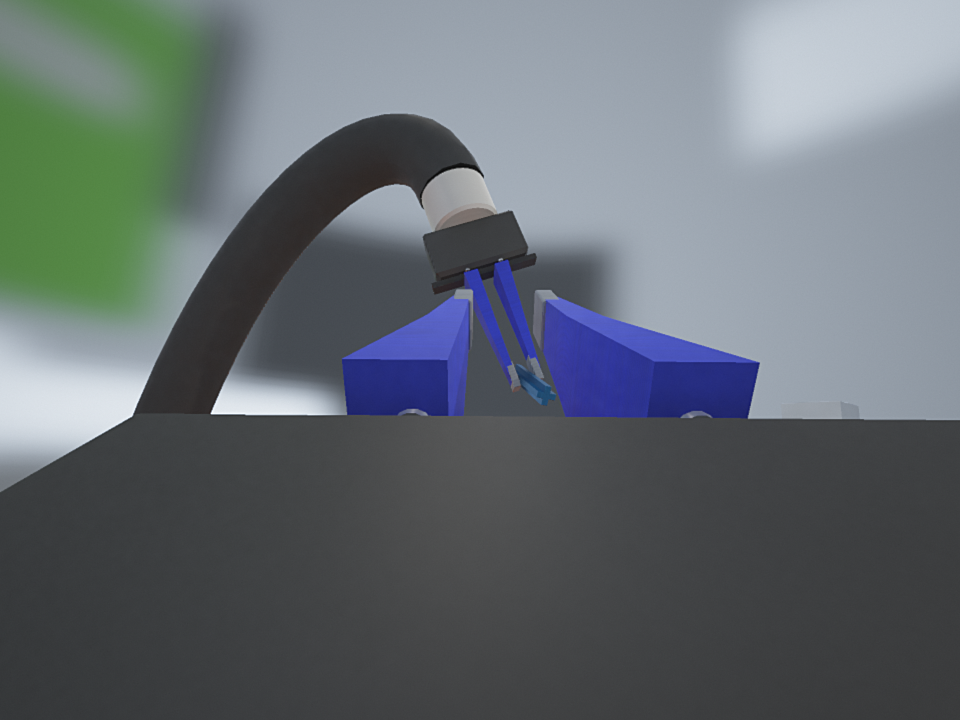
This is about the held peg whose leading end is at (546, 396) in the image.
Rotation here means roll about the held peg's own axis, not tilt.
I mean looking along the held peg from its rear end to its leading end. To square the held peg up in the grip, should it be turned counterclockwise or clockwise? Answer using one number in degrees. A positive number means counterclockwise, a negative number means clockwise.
-29
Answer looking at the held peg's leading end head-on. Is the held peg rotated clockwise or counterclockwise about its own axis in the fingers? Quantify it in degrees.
clockwise, 29 degrees
